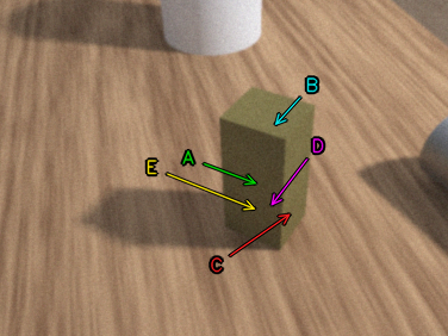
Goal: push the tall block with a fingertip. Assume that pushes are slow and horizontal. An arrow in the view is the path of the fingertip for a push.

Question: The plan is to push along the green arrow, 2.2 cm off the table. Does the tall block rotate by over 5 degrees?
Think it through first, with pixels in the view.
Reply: The push goes from (203, 163) to (255, 183).
In the view, it goes mostly right.
The center of mass is at (266, 170). Projected to the push's height, it's at (266, 187).
The push's line passes through the center of mass.
Pushing right, through the center of mass, slides it with almost no turn.
Answer: No
